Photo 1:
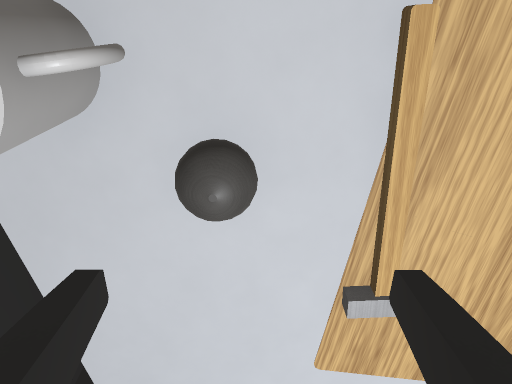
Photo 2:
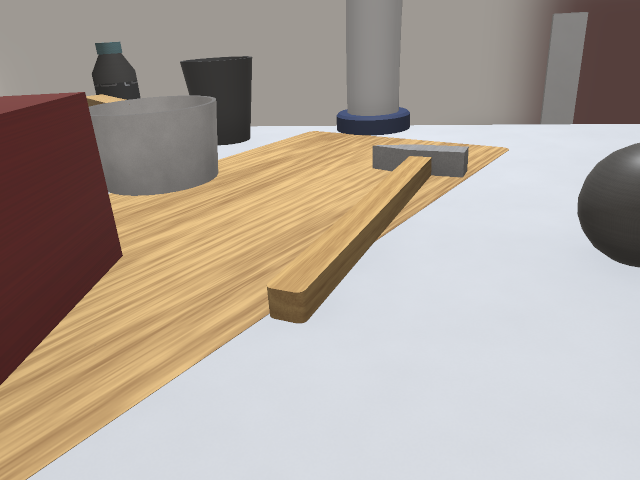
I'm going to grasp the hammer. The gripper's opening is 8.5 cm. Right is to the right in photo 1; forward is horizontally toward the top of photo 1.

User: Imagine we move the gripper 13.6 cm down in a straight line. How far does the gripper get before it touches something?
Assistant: All the way
